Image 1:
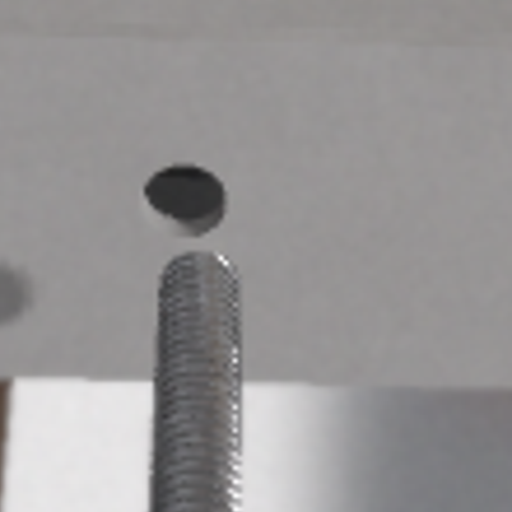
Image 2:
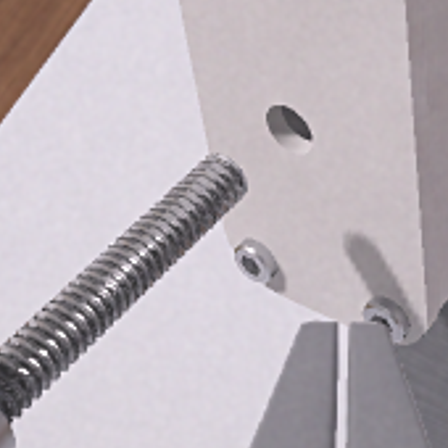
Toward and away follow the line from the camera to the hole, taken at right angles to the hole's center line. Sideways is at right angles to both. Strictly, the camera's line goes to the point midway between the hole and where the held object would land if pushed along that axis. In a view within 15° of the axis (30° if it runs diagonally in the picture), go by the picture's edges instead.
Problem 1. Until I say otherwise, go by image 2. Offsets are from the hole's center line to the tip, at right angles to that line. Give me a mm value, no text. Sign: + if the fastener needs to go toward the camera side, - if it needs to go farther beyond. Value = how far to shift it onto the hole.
-1
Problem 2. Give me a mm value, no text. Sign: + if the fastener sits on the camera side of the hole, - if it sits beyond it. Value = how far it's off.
1
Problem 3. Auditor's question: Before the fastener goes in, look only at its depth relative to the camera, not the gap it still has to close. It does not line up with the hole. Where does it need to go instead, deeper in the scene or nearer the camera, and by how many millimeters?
Deeper in the scene, 1 mm
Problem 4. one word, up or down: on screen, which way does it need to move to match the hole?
down
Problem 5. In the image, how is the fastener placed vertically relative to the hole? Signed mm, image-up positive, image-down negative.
+1 mm
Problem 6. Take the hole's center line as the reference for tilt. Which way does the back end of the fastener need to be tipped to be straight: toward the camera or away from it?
The back end needs to be tipped away from the camera.
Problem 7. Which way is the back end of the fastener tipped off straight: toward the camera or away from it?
The back end is tipped toward the camera.
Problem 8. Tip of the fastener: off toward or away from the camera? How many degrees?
Away, 2°
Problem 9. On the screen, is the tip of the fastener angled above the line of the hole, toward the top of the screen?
Yes
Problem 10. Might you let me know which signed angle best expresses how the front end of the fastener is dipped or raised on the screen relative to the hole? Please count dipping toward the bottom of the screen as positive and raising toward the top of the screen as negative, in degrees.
-2°
